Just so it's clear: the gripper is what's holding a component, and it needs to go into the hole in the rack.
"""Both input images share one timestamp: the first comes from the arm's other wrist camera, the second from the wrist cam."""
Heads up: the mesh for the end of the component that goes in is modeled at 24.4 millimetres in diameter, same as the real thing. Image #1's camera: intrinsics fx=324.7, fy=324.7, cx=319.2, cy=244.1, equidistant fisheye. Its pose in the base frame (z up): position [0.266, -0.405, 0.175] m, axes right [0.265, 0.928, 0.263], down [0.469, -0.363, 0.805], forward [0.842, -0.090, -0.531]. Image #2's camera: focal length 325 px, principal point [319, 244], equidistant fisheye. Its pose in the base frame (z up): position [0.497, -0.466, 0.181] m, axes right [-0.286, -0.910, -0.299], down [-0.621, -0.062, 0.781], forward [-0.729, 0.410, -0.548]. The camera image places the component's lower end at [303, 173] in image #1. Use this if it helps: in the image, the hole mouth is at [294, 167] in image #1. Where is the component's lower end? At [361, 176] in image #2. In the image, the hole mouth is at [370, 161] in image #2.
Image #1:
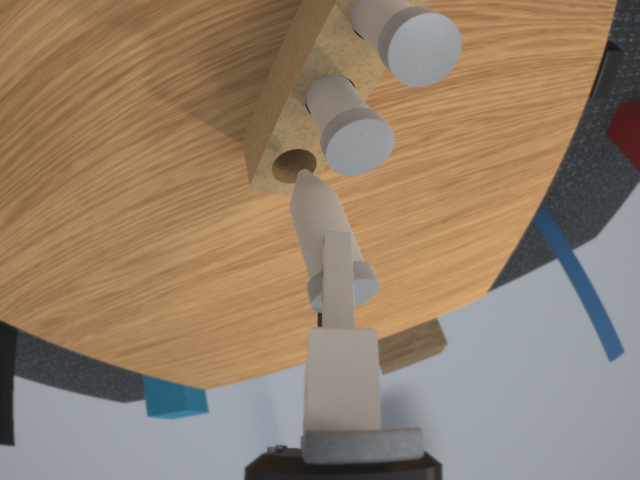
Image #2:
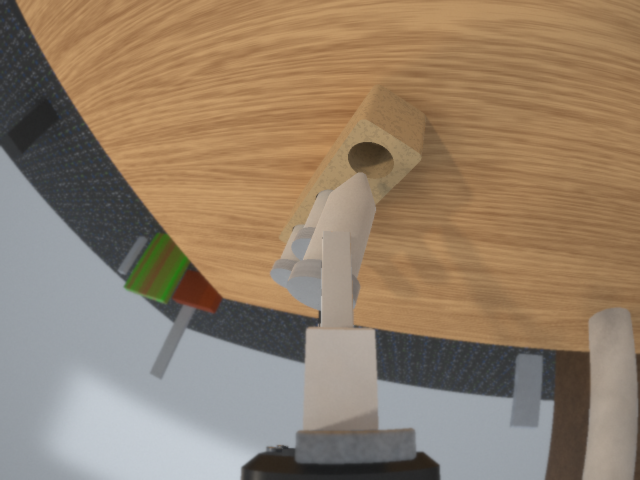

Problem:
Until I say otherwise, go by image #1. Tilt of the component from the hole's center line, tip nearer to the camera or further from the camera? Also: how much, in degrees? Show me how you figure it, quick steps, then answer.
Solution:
If it were straight, the component would be seen about 45° from end-on
It's seen about 45° from end-on
Its back end leans 45 - 45 = 0°
So: 0°
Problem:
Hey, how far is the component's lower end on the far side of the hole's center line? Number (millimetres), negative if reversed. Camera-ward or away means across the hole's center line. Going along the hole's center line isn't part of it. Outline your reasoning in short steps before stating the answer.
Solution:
Image #1: tip at [303, 173], hole at [294, 167]
Image #2: tip at [361, 176], hole at [370, 161]
Let g be the gap along the axis, d the offset away from image #1's camera, and s the offset to the right in image #1
s ≈ 3.5 mm
In image #1 it looks 4.7 mm out along the axis: 0.69 g + 0.73 d - 0.01 s = 4.7
In image #2 it looks 9.5 mm out along the axis: 0.64 g - 0.72 d + 0.25 s = 9.5
Solving: g = 10.1 mm, d = -3.0 mm
So: -3.0
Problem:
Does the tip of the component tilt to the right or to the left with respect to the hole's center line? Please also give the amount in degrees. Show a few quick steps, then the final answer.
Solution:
Tip at [303, 173]
30 mm back along its center line: [318, 215]
If it were straight, that would be at [318, 215]
The difference has a component of 0.0 px to the left
At about 2.11 px/mm, that's 0.0 / 2.11 = 0.0 mm
Its back end leans asin(0.0 / 30) = 0° that way
So: 0°
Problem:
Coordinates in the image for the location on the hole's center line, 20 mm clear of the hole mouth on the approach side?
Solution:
[302, 192]
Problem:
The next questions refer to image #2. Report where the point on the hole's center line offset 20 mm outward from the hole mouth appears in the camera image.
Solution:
[363, 185]
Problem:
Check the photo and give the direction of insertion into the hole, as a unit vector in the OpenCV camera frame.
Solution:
[0.30, -0.78, 0.55]
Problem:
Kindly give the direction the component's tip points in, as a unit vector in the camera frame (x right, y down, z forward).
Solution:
[0.30, -0.78, 0.55]
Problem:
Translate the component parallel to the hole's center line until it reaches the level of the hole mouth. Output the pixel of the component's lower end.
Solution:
[365, 165]
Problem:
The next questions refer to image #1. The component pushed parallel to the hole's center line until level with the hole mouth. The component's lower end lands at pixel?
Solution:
[299, 161]
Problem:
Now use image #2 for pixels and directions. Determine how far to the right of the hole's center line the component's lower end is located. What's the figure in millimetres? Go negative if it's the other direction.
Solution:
-2.2
